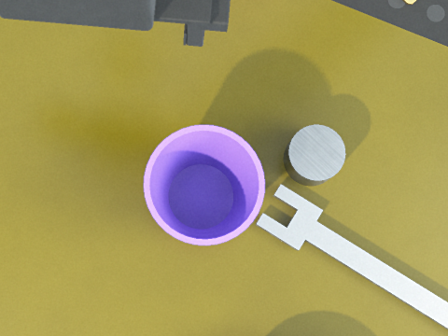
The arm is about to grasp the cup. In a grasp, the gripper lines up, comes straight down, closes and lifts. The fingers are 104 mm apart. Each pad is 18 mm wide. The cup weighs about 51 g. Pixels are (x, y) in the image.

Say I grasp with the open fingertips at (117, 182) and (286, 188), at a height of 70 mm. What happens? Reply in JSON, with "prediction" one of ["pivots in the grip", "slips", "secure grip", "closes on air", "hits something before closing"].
{"prediction": "secure grip"}
